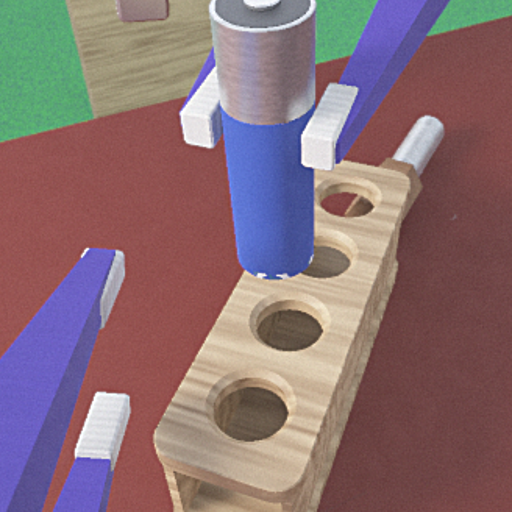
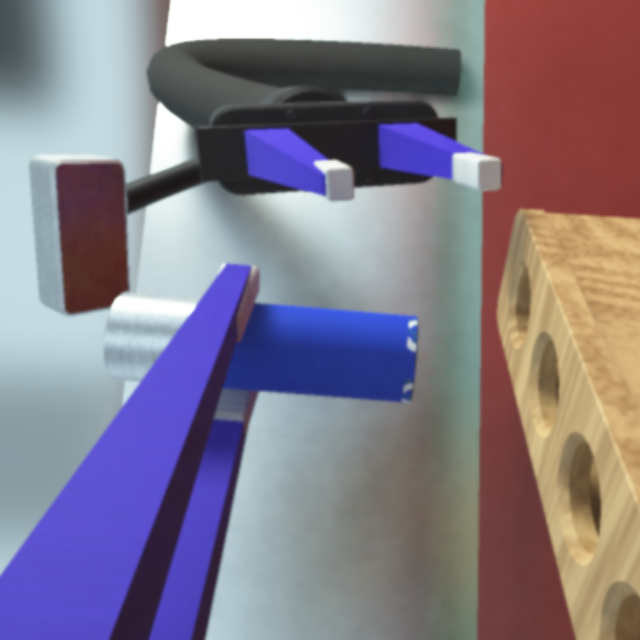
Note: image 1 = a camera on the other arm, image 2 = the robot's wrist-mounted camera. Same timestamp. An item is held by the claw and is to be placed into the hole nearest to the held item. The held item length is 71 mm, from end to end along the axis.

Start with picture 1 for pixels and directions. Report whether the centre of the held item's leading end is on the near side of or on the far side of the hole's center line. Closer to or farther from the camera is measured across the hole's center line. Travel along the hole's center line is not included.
Near side
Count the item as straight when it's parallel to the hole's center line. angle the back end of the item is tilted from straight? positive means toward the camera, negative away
+3°
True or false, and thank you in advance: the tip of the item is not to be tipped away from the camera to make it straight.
True
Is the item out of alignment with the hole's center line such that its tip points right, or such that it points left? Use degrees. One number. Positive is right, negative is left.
1
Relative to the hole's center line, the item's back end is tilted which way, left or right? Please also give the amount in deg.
1° left
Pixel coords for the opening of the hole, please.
x=289, y=320
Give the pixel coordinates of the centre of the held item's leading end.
x=275, y=252
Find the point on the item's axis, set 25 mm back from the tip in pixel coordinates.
x=272, y=181
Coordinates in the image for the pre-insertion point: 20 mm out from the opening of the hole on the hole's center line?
x=289, y=274
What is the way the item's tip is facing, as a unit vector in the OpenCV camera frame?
[0.03, 0.65, 0.76]
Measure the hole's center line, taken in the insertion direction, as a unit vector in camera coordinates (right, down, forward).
[0.01, 0.69, 0.72]
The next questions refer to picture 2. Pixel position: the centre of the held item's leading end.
x=414, y=359
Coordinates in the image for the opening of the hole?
x=542, y=383
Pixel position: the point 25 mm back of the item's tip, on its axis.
x=311, y=351
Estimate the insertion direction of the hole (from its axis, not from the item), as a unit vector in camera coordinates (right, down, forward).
[0.99, 0.05, 0.09]
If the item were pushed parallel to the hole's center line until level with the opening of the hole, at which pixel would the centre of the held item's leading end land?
x=541, y=364
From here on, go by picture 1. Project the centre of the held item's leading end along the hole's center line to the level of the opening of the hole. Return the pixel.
x=277, y=327
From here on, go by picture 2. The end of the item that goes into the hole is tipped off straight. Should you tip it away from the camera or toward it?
away
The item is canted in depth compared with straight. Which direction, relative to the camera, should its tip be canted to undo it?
Away from the camera
